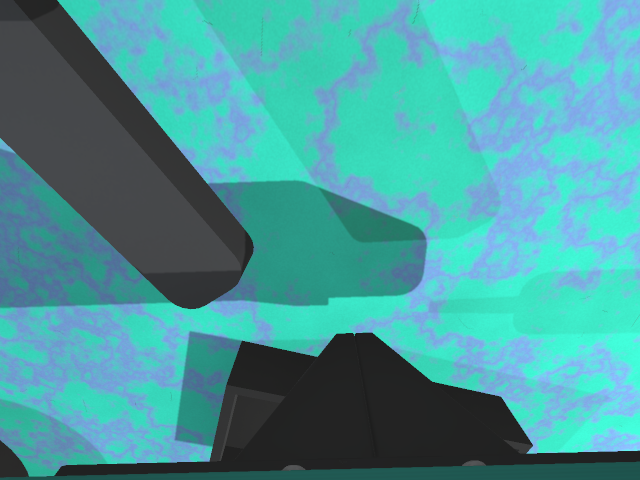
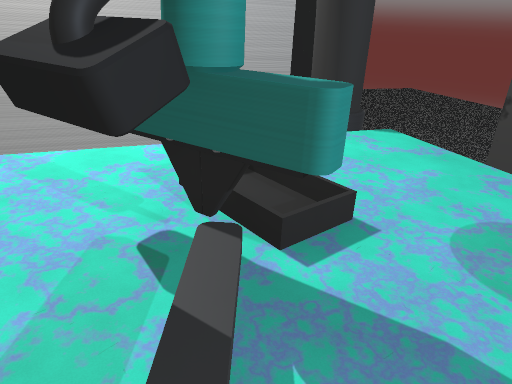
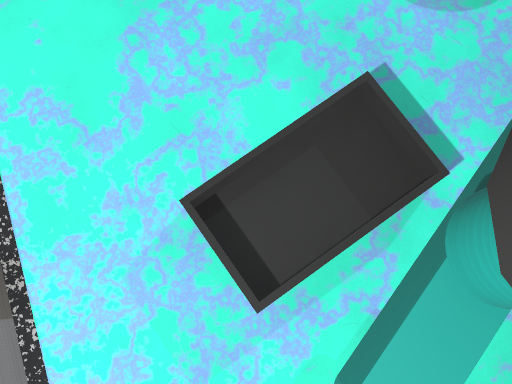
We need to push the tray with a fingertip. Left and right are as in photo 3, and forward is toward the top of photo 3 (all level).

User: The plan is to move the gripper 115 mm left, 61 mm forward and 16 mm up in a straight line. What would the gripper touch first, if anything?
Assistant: The tray
